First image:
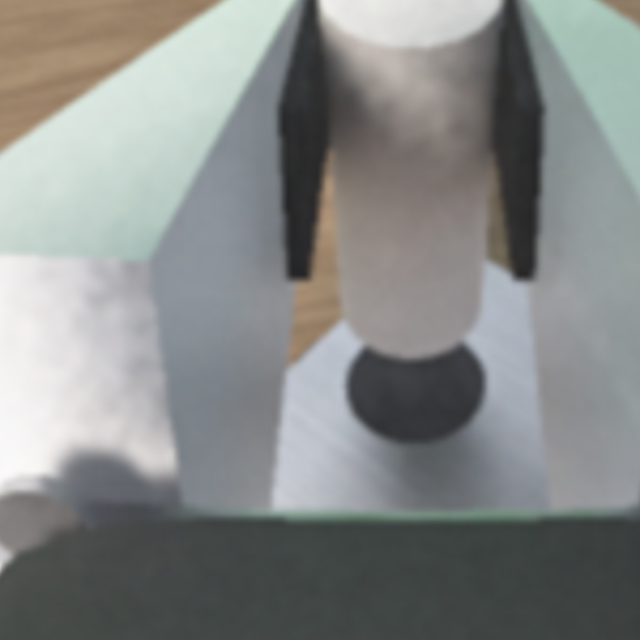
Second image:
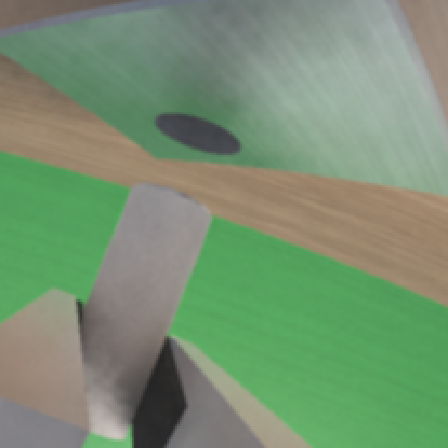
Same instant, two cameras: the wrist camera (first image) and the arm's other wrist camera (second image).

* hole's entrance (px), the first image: [415, 383]
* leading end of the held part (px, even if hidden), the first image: [411, 304]
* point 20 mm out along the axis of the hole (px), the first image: [409, 297]
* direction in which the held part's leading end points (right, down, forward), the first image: [0.02, 0.74, 0.67]
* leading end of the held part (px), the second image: [173, 199]
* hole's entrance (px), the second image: [197, 134]
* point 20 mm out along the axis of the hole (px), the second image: [169, 217]
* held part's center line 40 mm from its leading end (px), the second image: [105, 371]
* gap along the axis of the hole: 15.5 mm
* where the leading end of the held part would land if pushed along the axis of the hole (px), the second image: [194, 137]
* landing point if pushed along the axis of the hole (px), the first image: [415, 370]
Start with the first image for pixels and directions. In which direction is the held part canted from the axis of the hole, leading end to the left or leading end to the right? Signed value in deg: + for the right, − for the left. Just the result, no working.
-2
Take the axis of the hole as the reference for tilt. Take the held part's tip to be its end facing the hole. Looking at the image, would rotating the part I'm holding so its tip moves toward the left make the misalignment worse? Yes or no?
Yes
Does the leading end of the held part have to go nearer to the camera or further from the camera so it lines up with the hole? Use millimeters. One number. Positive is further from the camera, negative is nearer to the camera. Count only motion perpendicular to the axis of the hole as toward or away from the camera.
-2.2
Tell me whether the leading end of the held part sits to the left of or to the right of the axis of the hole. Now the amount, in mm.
right, 0.2 mm
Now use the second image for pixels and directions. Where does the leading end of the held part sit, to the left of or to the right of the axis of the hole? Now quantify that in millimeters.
left, 0.4 mm
